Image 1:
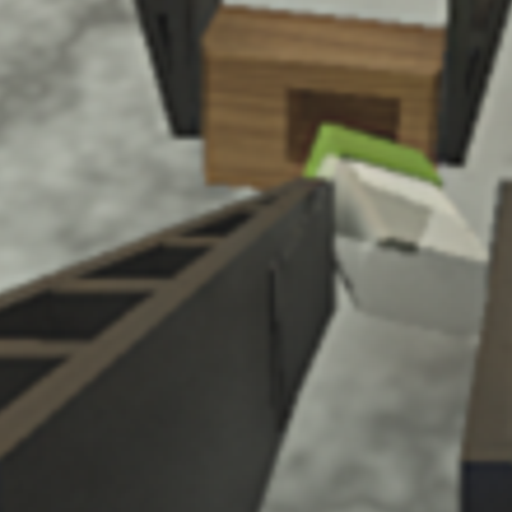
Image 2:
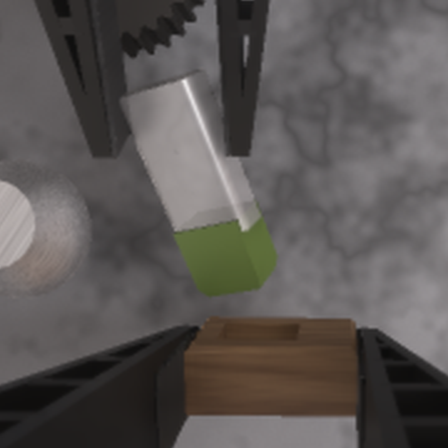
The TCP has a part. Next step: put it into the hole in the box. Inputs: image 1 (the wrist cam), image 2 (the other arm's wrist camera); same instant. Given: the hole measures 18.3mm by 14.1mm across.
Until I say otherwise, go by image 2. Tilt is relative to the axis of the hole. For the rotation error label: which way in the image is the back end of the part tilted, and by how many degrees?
Left, 20°
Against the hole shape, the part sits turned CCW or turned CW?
CW
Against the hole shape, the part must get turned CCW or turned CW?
CCW
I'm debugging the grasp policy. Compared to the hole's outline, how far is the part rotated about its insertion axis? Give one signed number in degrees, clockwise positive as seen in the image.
18°
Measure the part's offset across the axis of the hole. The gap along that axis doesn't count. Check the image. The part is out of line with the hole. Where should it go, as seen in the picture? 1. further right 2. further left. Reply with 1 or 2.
1
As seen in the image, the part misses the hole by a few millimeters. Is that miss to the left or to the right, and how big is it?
To the left, 3.9 mm
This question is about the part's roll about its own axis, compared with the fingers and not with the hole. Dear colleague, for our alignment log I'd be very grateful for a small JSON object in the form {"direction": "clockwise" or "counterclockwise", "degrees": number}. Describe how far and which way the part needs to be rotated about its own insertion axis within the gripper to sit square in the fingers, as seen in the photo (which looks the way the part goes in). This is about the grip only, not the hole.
{"direction": "counterclockwise", "degrees": 22}
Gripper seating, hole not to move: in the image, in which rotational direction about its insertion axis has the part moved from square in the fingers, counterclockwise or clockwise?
Clockwise
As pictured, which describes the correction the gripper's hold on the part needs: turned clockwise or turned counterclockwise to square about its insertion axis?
It needs to be turned counterclockwise.
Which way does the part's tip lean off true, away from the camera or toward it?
Away
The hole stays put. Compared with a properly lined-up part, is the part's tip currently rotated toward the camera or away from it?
The tip is rotated 10° away from the camera.
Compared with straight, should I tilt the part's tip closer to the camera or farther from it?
Closer to the camera.
